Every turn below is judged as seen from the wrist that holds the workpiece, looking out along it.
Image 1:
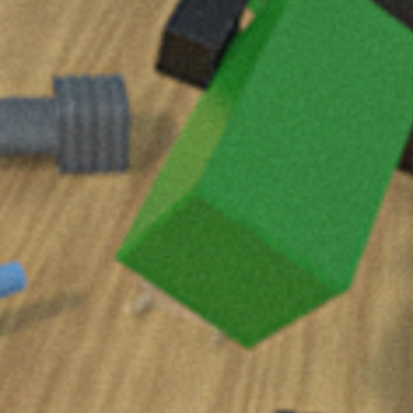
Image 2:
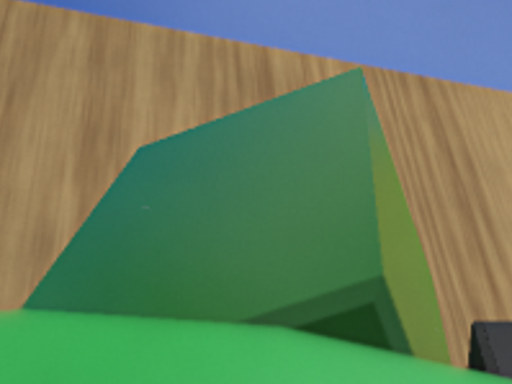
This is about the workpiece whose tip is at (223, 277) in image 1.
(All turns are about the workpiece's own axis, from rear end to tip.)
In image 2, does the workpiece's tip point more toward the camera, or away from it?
away

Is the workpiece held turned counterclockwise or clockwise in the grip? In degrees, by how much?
20° counterclockwise
